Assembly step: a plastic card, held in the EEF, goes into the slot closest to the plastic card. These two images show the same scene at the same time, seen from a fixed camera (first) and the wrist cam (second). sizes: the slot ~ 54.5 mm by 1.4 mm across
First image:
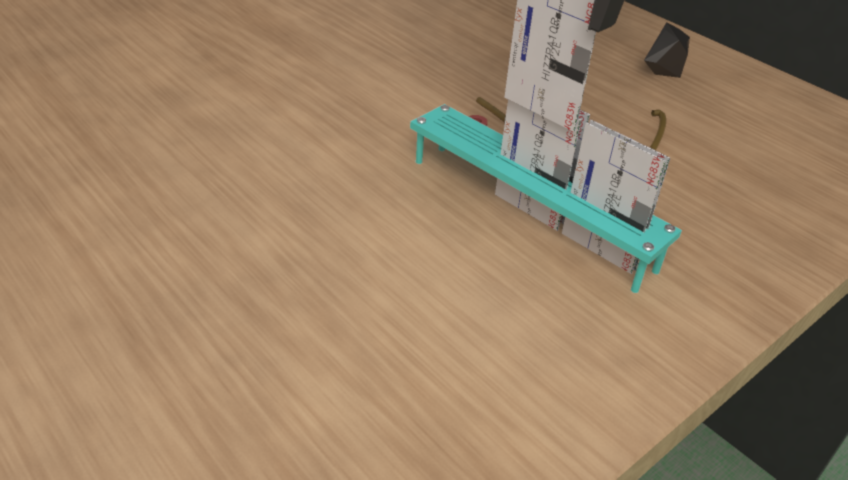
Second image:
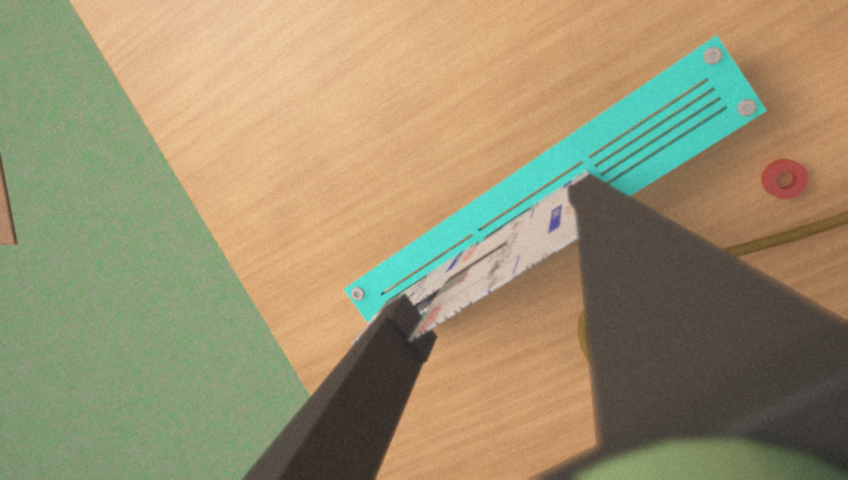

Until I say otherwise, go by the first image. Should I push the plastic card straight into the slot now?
Yes. It's lined up and straight, so slide it straight in.
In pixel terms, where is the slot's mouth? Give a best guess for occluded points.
(528, 173)
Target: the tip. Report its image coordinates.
(538, 114)
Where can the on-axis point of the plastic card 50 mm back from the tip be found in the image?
(551, 38)
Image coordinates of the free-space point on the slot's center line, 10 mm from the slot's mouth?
(530, 161)
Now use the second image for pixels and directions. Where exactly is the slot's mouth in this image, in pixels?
(528, 197)
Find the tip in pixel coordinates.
(520, 218)
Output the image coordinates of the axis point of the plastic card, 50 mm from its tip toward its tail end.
(507, 252)
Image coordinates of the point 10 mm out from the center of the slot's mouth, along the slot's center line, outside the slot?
(527, 201)
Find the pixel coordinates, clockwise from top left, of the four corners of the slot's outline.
(479, 228), (579, 161), (581, 164), (480, 230)
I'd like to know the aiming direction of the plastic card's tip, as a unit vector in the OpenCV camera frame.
[0.23, -0.23, 0.95]
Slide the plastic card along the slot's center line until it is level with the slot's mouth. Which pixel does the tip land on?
(528, 197)
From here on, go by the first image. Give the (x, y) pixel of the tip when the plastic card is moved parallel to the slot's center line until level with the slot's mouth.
(528, 173)
